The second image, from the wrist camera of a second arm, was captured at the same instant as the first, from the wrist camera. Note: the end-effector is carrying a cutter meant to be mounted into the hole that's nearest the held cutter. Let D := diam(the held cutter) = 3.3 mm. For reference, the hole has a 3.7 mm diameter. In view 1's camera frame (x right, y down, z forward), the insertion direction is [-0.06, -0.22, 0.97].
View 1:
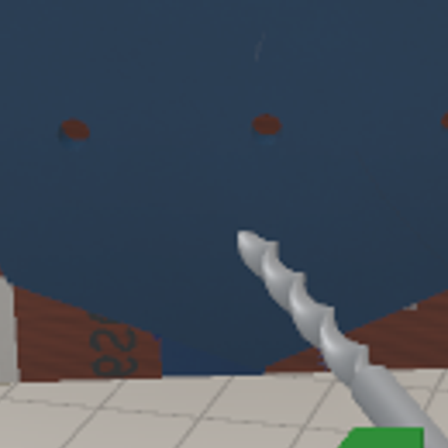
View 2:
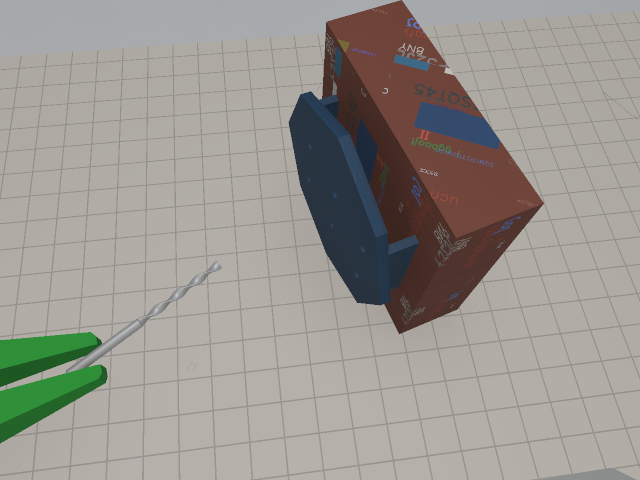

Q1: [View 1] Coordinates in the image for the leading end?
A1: (252, 242)

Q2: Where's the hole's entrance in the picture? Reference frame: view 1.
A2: (266, 129)

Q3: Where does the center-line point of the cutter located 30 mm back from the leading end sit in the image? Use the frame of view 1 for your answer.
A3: (358, 369)

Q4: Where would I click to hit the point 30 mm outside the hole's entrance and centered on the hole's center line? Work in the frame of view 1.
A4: (253, 218)

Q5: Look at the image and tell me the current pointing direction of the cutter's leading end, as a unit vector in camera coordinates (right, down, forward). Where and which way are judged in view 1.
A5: [-0.37, -0.19, 0.91]

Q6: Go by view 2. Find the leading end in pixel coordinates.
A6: (219, 264)

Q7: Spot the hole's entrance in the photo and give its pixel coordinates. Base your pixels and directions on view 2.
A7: (331, 224)

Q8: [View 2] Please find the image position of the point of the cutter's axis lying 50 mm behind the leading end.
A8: (95, 355)

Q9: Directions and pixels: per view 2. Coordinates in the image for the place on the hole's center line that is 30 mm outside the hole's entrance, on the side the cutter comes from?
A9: (256, 252)

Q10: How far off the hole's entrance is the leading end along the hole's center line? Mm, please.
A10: 44.1 mm

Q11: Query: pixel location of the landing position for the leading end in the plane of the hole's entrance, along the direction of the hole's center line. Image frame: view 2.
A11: (332, 222)

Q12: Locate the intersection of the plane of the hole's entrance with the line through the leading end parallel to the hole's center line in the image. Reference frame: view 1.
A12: (271, 106)

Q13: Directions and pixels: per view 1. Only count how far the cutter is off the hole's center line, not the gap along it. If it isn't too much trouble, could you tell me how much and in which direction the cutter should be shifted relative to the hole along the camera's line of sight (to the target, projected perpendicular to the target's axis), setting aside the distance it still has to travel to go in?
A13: 2.9 mm away from the camera

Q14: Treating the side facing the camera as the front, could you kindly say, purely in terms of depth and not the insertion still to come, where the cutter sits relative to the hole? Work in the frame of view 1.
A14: In front of it

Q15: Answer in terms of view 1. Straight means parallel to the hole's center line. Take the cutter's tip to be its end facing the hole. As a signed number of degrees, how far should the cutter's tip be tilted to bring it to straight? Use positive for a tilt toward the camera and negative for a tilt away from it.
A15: +4°

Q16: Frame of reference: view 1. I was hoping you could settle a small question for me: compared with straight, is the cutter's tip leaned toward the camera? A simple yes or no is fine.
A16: No

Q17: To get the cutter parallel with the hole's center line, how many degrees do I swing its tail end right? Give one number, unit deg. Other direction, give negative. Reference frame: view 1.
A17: -18

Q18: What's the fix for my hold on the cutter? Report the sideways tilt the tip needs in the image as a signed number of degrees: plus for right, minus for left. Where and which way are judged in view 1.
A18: 18°

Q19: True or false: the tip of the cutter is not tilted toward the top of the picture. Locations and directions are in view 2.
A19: False

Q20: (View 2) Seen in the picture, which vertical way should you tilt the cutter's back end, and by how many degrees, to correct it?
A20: Up, 16°
